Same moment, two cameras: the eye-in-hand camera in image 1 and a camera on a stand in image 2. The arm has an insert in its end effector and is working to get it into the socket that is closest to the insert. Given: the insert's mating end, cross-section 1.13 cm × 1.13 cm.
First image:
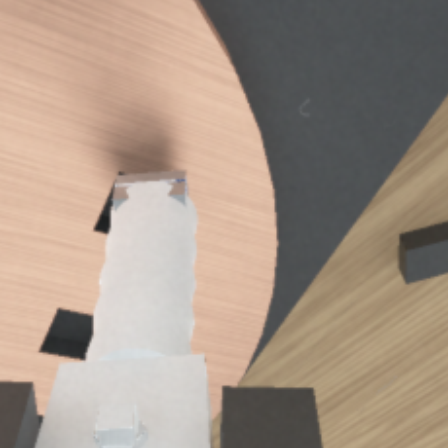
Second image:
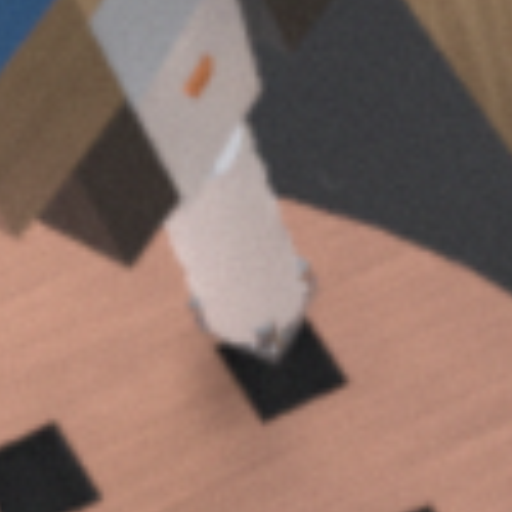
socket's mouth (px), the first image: [139, 211]
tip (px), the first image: [156, 202]
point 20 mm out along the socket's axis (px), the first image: [156, 290]
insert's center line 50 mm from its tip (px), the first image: [135, 403]
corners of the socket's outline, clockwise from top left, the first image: [119, 171], [188, 192], [158, 248], [92, 230]
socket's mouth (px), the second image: [281, 365]
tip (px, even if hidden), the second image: [260, 311]
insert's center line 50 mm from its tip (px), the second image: [183, 125]
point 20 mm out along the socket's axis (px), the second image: [292, 284]
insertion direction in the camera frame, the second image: [0.02, 0.48, 0.88]
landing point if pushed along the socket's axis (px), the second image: [258, 331]
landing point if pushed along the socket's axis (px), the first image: [151, 184]

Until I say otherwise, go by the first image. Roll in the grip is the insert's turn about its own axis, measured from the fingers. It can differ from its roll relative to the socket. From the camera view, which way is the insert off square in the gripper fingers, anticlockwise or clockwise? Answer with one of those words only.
anticlockwise

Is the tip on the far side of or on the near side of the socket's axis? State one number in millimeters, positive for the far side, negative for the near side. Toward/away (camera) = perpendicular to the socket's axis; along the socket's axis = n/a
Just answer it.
-4.9

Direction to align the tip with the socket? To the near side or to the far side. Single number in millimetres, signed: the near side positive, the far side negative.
-4.9

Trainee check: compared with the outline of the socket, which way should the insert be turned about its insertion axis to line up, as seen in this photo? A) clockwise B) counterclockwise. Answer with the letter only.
A

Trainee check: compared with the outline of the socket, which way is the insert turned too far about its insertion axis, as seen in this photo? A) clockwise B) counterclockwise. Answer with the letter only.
B

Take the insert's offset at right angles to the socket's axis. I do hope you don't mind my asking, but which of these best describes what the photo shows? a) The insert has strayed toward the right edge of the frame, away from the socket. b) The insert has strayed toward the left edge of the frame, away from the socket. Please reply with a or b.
a

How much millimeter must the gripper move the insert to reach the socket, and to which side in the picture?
3.1 mm to the left

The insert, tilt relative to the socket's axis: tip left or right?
right

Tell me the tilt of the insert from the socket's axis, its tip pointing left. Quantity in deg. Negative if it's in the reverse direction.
-9.8

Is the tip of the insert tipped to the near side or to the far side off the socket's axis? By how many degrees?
far side, 10.5°

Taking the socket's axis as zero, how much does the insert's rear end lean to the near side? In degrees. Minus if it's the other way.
10.5
